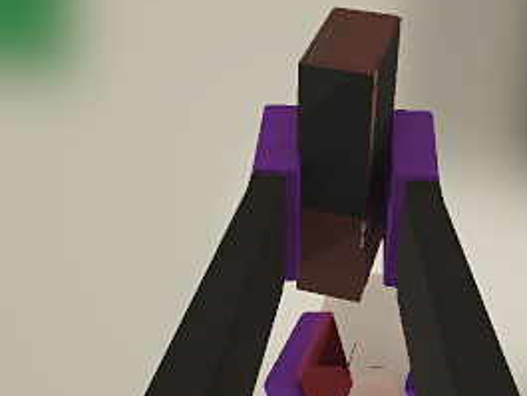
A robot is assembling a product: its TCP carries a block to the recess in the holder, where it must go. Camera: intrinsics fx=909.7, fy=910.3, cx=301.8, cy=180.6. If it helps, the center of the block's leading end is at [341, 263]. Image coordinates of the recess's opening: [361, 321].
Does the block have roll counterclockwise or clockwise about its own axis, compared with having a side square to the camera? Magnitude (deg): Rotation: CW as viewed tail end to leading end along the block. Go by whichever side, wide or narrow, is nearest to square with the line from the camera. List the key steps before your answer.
Across its leading end, its midline runs from [315, 258] to [368, 269]
Square to the camera, that would run from [314, 262] to [369, 265]
So it's rolled about 13° clockwise
Final answer: Clockwise, 13°
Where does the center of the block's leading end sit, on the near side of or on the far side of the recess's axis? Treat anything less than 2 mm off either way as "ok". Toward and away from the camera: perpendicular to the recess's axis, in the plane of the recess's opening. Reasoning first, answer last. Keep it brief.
Leading end at [341, 263], recess at [361, 321]
Gap along the axis ≈ 13.4 mm
Pushed straight in, it lands at [358, 312]
Its miss has a component of 9.2 px to the far side
Scale that way ≈ 3.25 px/mm
Offset = 9.2 / 3.25 = 2.8 mm
Final answer: Far side
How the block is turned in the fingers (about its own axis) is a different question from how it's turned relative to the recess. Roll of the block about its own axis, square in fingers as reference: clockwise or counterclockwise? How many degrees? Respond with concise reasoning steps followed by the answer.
Across its leading end, its midline runs from [315, 258] to [368, 269]
Square in the fingers, that would run from [314, 262] to [369, 265]
So it's rolled about 13° clockwise
Final answer: Clockwise, 13°
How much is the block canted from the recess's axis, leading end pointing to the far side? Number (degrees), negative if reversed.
5
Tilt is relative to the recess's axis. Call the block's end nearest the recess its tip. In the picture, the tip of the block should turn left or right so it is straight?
right
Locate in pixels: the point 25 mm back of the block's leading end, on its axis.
[346, 160]
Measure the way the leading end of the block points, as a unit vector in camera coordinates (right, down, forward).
[-0.01, 0.81, 0.59]
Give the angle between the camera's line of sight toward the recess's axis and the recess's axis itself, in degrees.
48°
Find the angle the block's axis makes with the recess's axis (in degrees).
17°
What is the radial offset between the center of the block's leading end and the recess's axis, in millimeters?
2.8 mm
